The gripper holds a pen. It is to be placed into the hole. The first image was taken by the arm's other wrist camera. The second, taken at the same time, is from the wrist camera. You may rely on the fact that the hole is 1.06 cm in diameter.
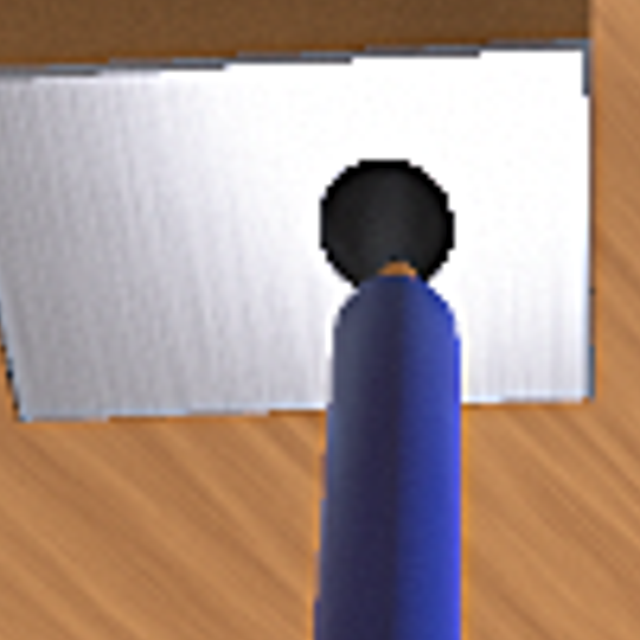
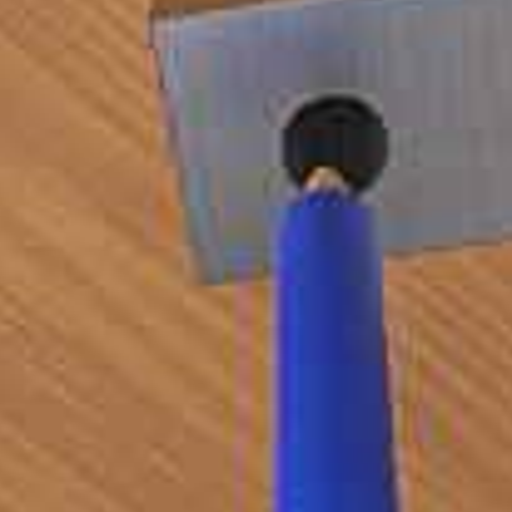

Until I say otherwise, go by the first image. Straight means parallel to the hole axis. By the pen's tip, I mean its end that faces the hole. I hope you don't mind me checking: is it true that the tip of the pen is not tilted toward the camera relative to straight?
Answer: Yes
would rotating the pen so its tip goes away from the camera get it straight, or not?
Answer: no
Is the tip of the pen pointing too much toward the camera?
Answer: No
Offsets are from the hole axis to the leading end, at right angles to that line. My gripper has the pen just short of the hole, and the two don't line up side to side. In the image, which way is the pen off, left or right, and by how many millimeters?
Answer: Right, 1.1 mm
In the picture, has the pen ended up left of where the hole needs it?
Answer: No
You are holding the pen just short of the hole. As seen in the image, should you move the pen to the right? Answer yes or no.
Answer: No
